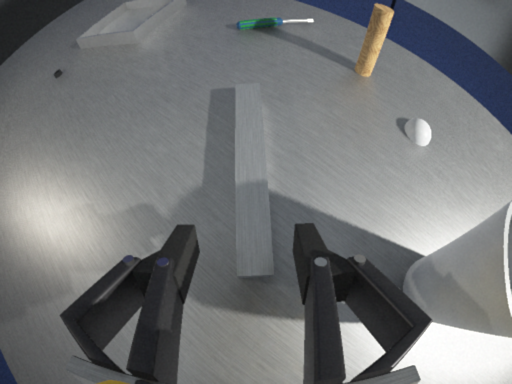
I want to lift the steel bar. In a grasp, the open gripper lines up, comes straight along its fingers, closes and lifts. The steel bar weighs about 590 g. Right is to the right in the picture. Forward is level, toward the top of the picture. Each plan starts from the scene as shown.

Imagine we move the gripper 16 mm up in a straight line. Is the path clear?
Yes.

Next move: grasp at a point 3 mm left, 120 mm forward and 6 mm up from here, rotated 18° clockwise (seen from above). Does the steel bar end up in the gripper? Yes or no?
No

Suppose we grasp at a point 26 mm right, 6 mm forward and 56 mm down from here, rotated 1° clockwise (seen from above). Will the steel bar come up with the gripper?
No.
